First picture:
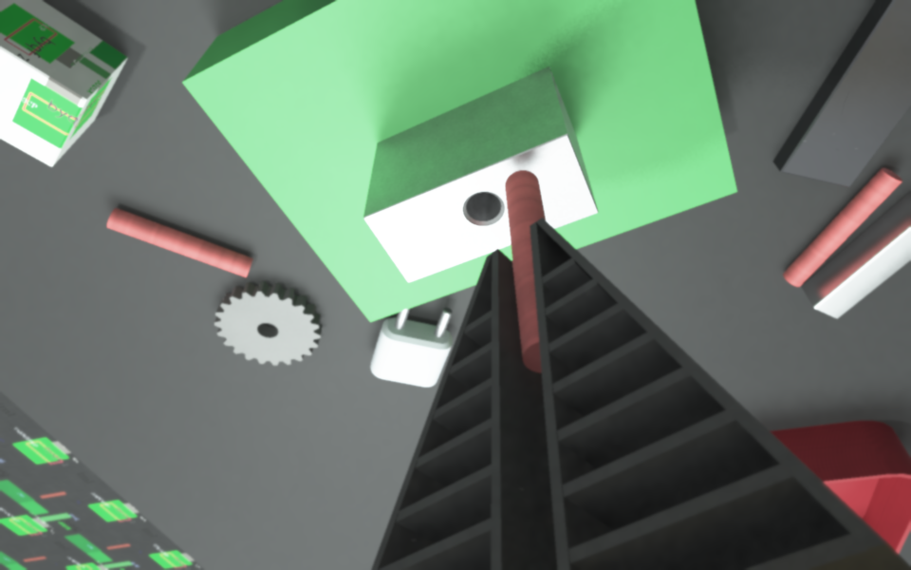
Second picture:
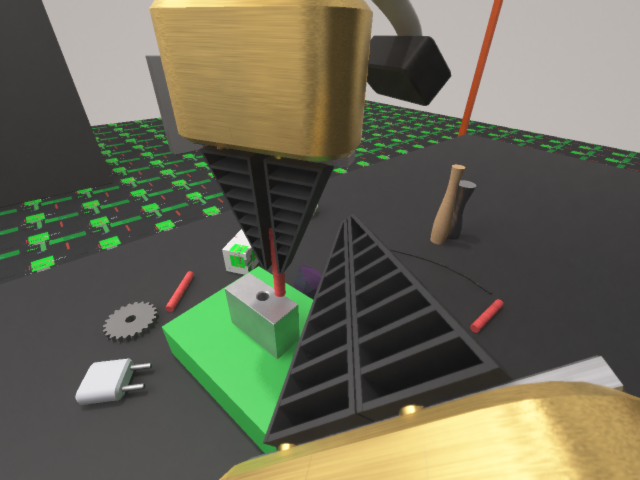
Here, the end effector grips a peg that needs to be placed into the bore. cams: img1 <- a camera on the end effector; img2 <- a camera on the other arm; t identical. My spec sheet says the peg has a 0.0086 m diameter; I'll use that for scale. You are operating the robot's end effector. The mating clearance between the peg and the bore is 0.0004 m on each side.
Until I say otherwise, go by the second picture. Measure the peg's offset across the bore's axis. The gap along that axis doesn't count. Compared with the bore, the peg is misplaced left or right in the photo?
Right

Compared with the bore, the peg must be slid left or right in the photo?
Left

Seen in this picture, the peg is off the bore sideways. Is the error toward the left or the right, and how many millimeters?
Toward the right, 13 mm

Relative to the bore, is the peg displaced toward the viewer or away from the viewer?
Toward the viewer
